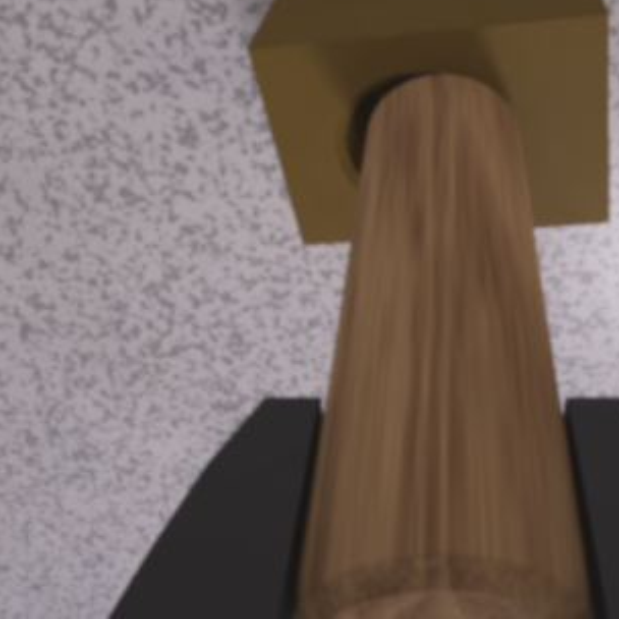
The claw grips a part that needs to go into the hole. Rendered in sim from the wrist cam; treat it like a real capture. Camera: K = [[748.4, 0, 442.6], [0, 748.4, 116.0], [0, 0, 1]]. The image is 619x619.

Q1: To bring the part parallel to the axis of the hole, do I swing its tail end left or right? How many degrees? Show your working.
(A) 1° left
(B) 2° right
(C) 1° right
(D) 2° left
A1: Leading end at (443, 135)
50 mm back along its center line: (443, 337)
If it were straight, that would be at (433, 334)
The difference has a component of 10.2 px right
At about 7.34 px/mm, that's 10.2 / 7.34 = 1.4 mm
Its tail end leans asin(1.4 / 50) = 2° that way, so its leading end points left
=> D
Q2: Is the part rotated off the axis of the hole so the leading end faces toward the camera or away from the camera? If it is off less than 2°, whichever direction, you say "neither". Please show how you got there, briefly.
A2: If it were straight, the part would be seen about 33° from end-on
It's seen about 34° from end-on
Its tail end leans 34 - 33 = 1° away from the camera, so its leading end points toward the camera
=> neither
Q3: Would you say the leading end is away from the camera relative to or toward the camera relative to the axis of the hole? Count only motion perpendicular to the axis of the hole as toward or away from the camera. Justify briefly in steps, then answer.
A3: Leading end at (443, 135), hole at (421, 148)
Gap along the axis ≈ 1.4 mm
Pushed straight in, it lands at (443, 130)
Its miss has a component of 18.7 px toward the camera
Scale that way ≈ 4.26 px/mm
Offset = 18.7 / 4.26 = 4.4 mm
=> Toward
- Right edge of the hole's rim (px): (498, 153)
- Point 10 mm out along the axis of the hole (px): (418, 178)
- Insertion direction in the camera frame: [0.03, -0.52, 0.85]
